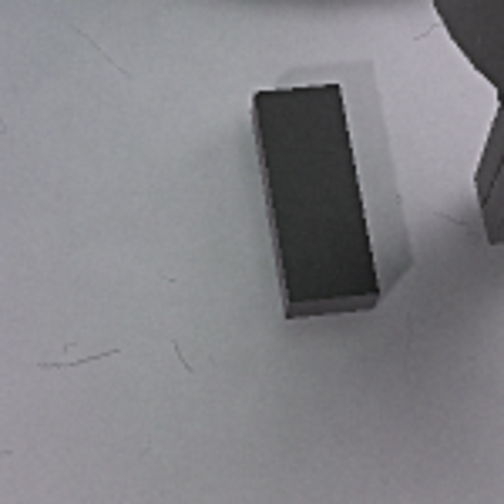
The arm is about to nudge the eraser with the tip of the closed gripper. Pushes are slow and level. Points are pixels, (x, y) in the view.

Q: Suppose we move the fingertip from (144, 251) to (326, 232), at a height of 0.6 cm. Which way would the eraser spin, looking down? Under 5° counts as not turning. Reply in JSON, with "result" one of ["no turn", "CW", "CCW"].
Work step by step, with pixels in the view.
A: In the view, it goes mostly right.
The center of mass is at (312, 198).
The push's line passes below the center of mass.
Pushing right, below the center of mass, turns it counterclockwise.
Answer: {"result": "CCW"}
